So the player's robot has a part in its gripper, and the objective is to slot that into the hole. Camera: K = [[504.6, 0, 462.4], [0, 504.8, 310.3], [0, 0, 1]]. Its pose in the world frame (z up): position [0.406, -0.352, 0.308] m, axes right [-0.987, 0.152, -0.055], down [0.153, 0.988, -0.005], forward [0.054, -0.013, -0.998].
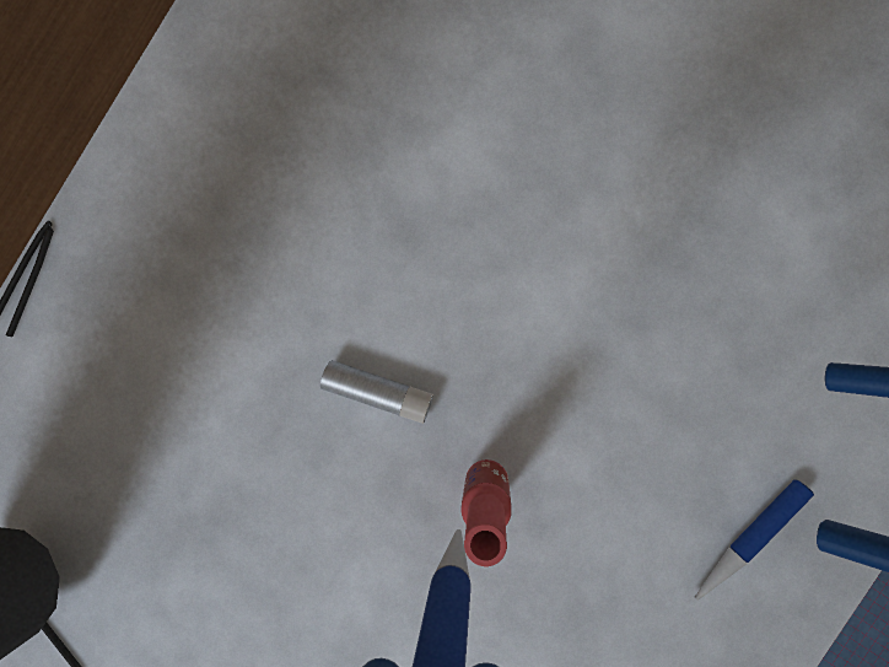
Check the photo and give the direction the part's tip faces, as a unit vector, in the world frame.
[0.00, 0.00, -1.00]
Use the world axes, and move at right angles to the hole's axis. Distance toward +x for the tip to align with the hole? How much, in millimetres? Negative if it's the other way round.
-6.0
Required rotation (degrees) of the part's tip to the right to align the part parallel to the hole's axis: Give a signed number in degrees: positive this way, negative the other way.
0
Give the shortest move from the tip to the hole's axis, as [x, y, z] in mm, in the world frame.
[-6.0, 23.1, 0.0]
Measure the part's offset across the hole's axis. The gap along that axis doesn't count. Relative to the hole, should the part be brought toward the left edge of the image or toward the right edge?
It should be brought toward the right edge.
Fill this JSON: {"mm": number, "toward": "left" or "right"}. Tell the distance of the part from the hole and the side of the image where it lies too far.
{"mm": 11.1, "toward": "left"}
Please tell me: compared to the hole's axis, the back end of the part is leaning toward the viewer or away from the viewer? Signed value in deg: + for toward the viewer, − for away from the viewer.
0
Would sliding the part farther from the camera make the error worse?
No
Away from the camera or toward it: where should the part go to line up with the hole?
Away from it
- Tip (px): (458, 532)
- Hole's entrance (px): (485, 545)
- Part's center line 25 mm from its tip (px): (453, 566)
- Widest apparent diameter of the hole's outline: 31 px
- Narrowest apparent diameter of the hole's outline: 30 px
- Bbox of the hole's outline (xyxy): [470, 530, 500, 560]
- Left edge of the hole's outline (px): (470, 544)
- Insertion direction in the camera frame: [0.06, 0.00, 1.00]
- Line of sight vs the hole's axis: 25°
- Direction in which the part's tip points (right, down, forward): [0.05, 0.00, 1.00]
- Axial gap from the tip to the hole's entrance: 37.7 mm
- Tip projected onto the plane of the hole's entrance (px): (464, 495)
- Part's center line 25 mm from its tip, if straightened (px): (453, 566)
